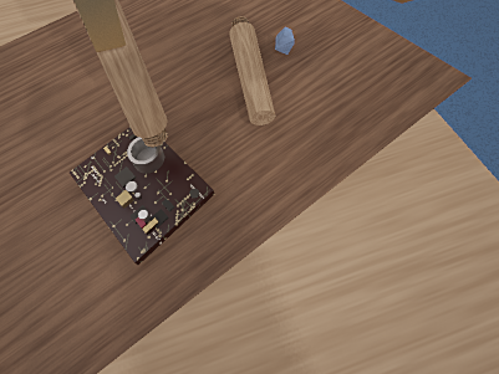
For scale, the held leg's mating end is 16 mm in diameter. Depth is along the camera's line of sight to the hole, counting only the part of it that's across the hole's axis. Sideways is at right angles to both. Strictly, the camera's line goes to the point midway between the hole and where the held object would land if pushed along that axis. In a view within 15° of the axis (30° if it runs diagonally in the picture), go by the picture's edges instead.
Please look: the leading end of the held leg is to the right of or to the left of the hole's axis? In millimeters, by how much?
9.9 mm right
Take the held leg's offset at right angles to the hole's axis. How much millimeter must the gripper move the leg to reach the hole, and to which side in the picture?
9.9 mm to the left
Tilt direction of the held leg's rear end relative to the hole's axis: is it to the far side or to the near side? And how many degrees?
12° to the far side
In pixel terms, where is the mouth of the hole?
(143, 149)
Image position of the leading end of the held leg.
(155, 138)
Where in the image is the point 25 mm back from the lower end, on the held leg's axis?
(143, 109)
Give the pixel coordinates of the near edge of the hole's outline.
(148, 159)
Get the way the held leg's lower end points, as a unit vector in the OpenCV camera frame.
[0.17, 0.72, 0.68]
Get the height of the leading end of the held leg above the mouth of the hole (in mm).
6.9
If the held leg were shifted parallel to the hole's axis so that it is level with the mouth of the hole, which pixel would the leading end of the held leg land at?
(158, 143)
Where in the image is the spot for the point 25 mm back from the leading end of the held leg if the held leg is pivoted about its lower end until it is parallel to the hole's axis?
(145, 115)
